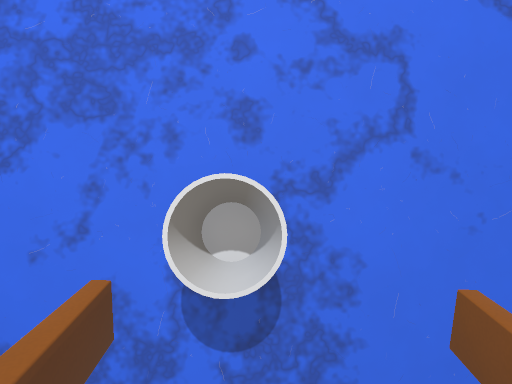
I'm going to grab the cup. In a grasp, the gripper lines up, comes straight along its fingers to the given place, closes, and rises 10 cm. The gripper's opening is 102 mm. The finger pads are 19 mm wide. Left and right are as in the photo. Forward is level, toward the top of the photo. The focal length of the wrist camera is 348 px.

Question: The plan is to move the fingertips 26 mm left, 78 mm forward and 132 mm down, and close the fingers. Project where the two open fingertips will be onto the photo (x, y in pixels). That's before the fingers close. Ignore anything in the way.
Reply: [155, 146] and [302, 150]

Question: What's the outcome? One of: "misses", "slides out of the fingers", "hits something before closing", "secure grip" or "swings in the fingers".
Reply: misses
